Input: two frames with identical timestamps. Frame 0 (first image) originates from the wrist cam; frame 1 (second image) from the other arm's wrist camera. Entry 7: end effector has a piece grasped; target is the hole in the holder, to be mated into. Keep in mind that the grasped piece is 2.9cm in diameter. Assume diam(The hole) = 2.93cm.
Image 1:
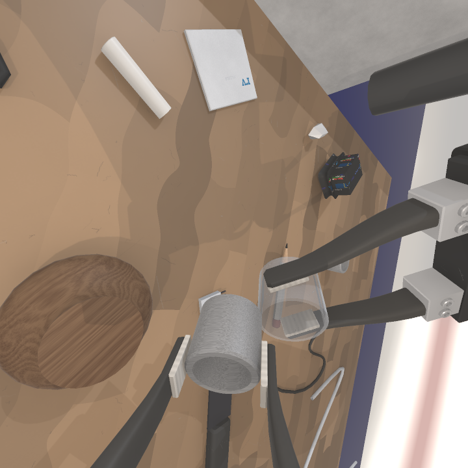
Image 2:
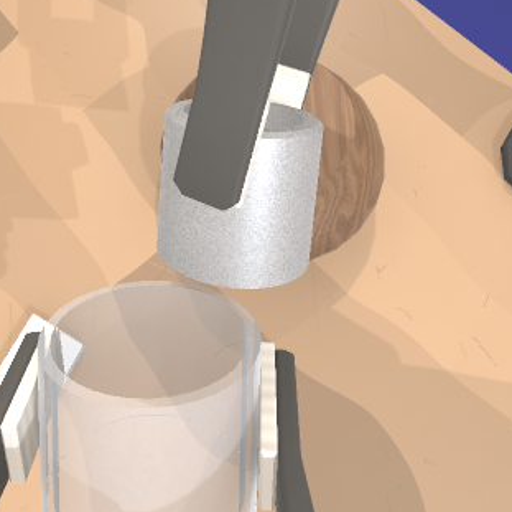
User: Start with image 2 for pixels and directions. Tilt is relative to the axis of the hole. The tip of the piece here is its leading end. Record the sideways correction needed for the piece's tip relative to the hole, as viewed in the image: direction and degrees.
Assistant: Right, 3.4°
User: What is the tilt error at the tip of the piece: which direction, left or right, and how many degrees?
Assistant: Left, 3.4°
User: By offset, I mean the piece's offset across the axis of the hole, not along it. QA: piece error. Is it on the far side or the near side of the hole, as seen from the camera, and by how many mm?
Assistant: Far side, 25.3 mm
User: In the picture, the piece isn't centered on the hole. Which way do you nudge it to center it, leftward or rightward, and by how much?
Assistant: Leftward, 13.5 mm
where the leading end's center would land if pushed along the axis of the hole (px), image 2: (231, 259)
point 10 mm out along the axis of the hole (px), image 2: (150, 268)
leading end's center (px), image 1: (231, 316)
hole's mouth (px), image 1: (291, 321)
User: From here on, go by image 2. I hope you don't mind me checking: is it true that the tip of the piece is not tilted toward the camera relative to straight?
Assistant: Yes
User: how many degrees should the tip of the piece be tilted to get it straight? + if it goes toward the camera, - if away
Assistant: +1.9°
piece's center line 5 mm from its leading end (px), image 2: (234, 224)
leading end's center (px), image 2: (232, 249)
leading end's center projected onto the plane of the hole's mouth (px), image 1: (231, 312)
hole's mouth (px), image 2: (150, 332)
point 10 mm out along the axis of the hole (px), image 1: (293, 341)
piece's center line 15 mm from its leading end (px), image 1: (226, 345)
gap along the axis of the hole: 2.1 mm
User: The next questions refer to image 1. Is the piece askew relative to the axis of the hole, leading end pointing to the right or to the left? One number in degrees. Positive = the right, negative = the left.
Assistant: -0.5
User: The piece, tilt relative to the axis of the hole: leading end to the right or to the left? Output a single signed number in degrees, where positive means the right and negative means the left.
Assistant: -0.5
